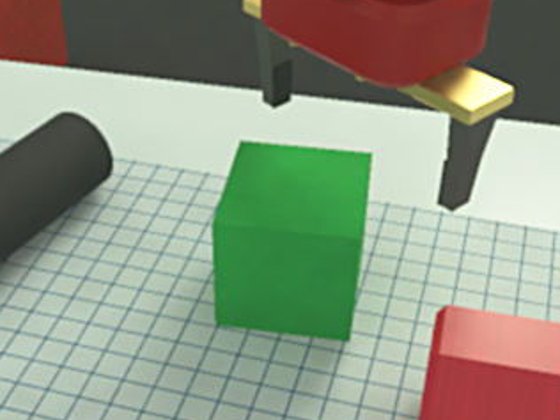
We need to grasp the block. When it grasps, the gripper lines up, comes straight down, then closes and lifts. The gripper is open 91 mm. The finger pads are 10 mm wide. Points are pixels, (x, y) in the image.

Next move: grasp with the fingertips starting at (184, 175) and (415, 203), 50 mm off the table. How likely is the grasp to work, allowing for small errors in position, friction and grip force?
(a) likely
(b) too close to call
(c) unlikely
b
